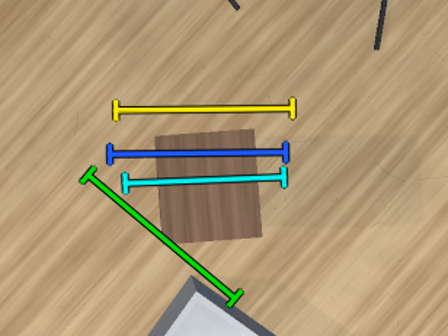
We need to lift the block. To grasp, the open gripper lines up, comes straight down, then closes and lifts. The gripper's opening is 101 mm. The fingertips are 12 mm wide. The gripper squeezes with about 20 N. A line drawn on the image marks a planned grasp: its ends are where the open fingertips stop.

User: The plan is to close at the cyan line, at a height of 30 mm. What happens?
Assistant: It's held firmly, and lifts cleanly.
